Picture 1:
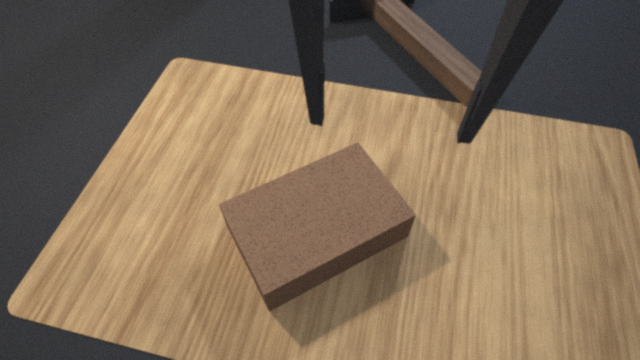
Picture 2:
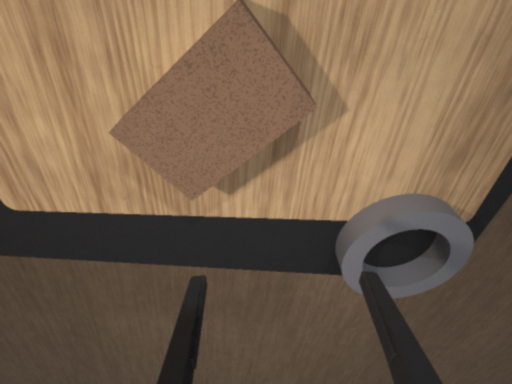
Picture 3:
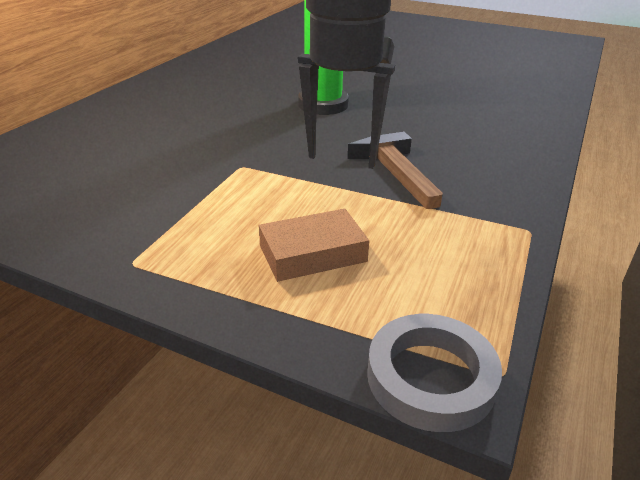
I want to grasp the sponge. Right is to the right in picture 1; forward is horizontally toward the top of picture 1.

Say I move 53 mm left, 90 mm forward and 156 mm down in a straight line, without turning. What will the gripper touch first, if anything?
The sponge
